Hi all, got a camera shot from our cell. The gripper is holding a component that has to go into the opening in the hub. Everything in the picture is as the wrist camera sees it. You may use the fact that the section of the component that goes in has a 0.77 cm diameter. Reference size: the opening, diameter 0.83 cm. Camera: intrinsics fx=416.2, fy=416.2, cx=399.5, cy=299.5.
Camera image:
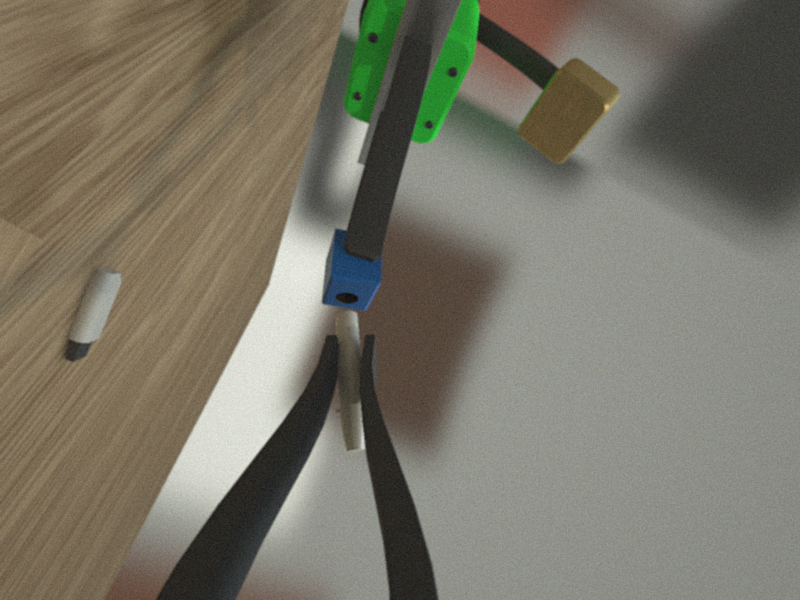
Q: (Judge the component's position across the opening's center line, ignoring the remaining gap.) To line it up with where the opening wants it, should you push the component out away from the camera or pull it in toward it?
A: Push out
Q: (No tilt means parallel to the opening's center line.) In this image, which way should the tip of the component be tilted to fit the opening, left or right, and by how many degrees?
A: Right, 7 degrees
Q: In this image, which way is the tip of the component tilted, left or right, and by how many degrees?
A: Left, 7 degrees
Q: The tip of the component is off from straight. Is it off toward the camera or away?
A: toward
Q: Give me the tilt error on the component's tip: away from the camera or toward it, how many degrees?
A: Toward the camera, 2°
